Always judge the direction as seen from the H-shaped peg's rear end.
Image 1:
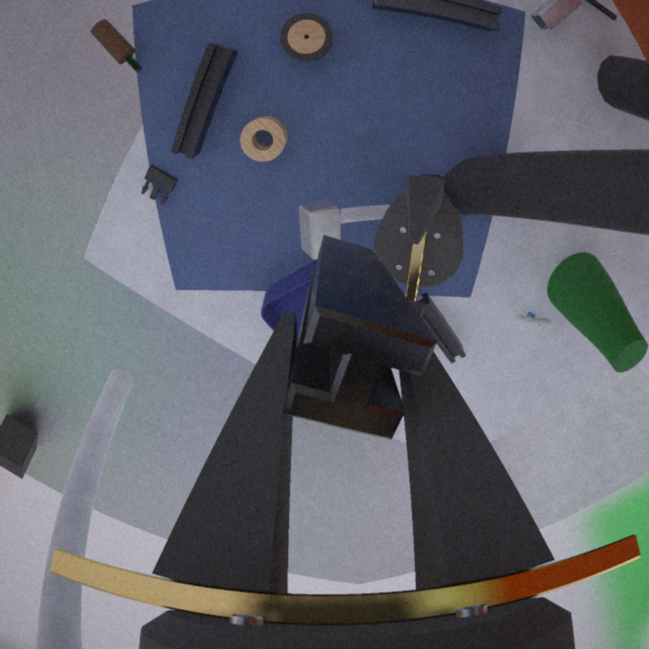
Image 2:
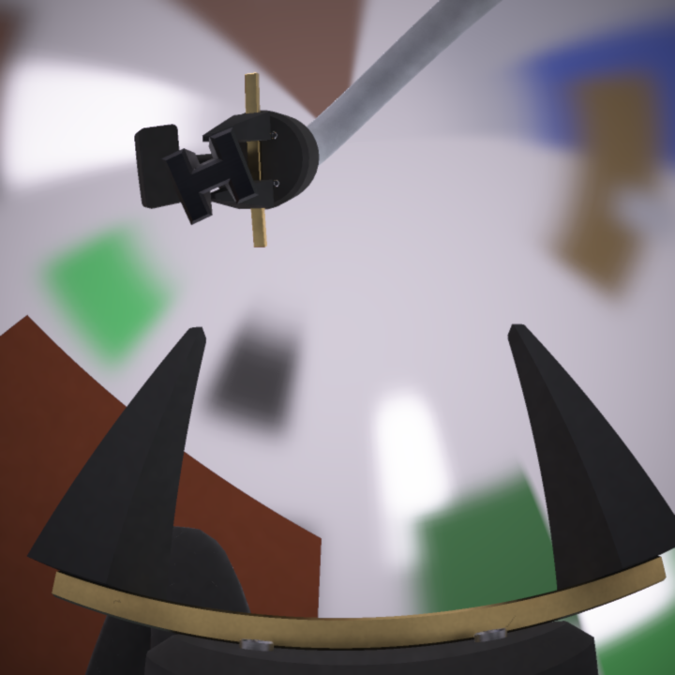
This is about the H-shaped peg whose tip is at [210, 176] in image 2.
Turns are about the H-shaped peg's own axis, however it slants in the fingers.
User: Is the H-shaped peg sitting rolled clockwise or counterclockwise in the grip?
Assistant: Clockwise
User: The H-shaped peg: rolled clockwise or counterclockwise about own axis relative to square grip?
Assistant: Clockwise
